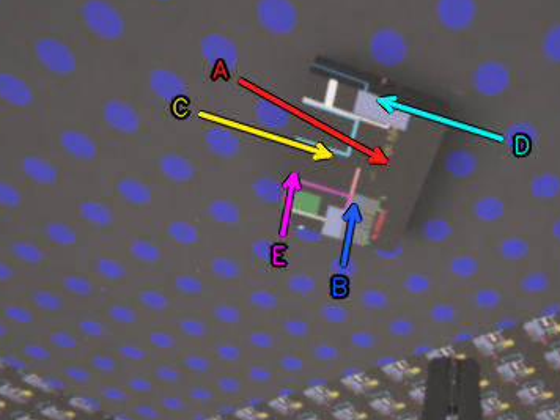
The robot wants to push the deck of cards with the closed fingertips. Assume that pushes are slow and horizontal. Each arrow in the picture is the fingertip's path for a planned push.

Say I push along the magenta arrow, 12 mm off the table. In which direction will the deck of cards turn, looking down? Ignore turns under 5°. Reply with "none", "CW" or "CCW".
CW
